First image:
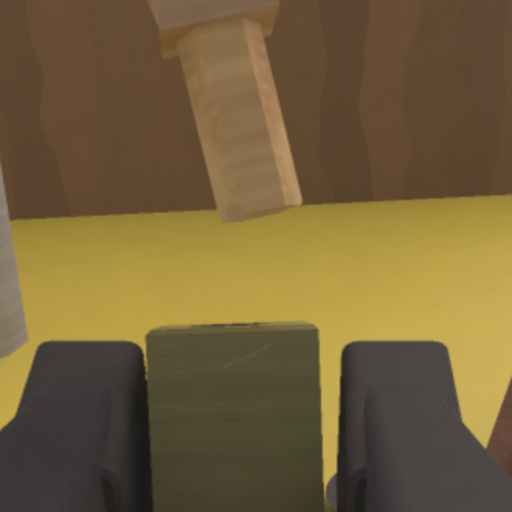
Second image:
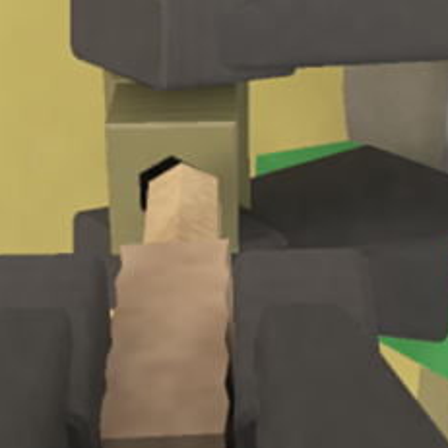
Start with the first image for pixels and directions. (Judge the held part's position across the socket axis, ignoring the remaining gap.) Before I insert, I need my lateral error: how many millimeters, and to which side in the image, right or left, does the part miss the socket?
2.8 mm, right
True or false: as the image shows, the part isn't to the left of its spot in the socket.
True
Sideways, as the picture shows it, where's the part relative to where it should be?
Too far right
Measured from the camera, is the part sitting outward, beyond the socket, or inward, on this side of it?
Inward
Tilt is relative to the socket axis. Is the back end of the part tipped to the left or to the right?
left
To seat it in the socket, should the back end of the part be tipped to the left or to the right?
right
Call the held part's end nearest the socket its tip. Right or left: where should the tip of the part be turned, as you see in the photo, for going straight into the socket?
left
